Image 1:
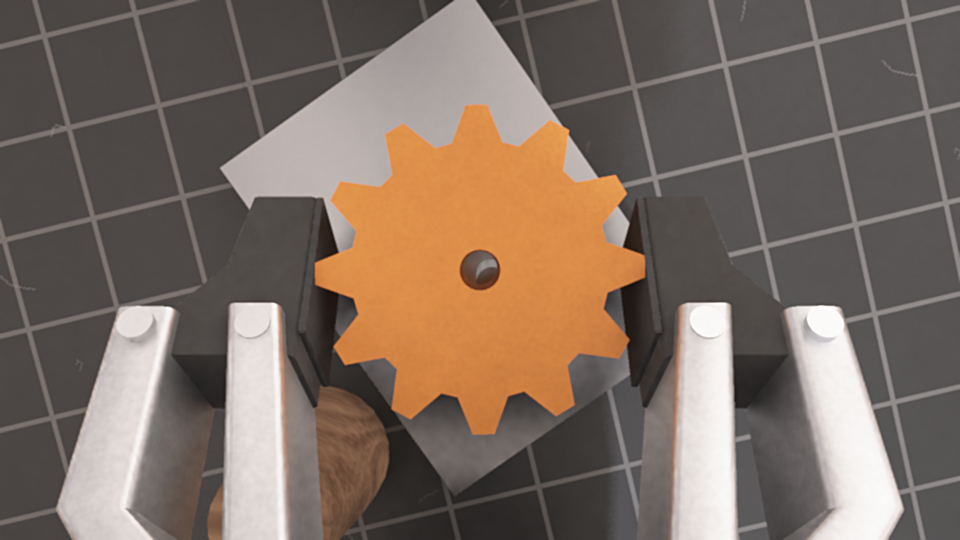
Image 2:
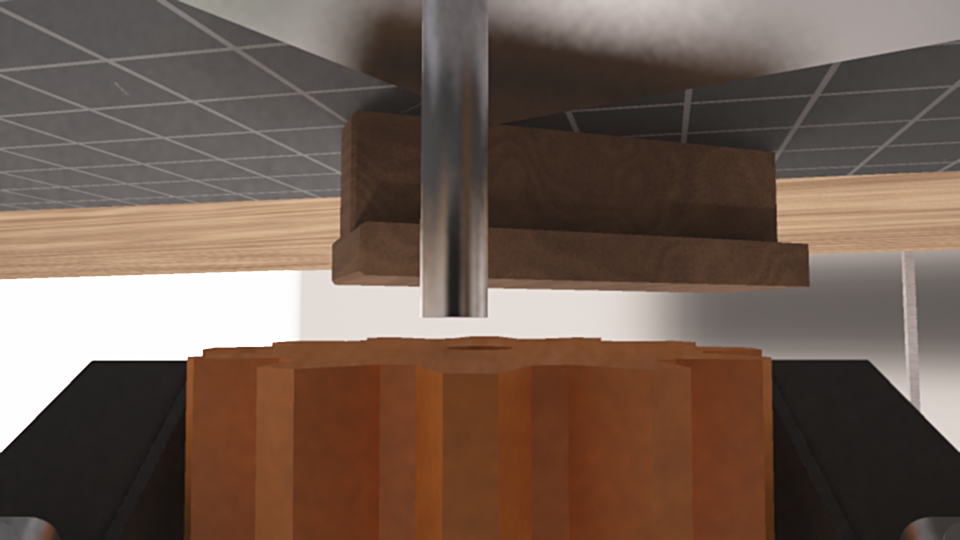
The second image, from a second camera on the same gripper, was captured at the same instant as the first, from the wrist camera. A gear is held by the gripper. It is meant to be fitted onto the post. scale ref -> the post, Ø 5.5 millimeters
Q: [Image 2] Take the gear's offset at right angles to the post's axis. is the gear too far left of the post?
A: no

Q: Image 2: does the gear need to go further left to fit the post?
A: yes

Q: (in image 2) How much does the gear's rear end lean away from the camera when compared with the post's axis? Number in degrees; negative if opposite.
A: +2

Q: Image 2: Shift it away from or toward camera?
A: Toward

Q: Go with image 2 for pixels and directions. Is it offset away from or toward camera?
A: Away

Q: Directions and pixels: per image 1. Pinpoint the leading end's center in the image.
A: [480, 267]

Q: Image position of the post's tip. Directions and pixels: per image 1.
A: [492, 282]

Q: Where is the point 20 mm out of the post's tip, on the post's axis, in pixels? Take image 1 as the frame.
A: [494, 292]

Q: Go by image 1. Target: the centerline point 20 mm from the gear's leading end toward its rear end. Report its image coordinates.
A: [480, 269]

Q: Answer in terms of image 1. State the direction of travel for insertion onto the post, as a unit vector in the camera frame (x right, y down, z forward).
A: [0.00, -0.05, 1.00]

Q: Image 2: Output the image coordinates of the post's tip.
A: [454, 317]

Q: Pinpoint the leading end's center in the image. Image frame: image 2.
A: [479, 348]

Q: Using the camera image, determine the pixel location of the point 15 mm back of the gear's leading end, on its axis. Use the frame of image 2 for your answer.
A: [479, 528]

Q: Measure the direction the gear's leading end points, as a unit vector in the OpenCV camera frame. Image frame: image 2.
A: [0.00, -1.00, 0.04]

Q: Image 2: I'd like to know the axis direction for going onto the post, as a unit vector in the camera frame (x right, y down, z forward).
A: [0.00, -1.00, 0.08]

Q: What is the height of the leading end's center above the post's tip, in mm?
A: 2.5 mm

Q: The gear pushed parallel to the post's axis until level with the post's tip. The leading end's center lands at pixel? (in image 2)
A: [480, 318]

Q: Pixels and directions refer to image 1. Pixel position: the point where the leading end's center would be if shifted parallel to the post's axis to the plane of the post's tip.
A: [479, 266]
